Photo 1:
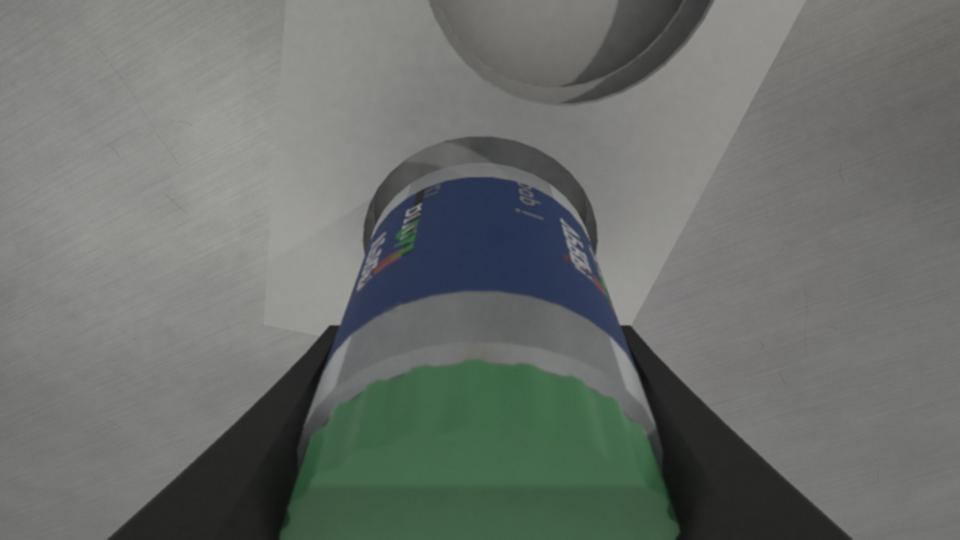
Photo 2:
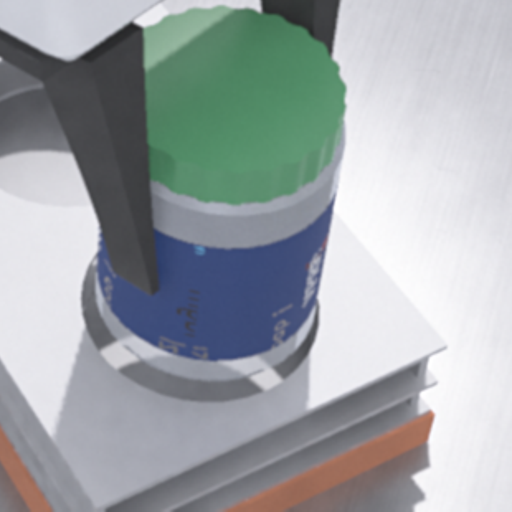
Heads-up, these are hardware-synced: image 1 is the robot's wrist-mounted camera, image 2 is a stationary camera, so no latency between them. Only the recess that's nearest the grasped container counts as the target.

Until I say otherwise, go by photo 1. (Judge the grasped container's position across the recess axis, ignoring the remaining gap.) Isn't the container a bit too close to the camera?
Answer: No
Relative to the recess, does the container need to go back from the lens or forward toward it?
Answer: Forward toward the lens, 1.4 mm.
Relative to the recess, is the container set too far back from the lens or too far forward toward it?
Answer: Too far back from the lens, 1.4 mm.
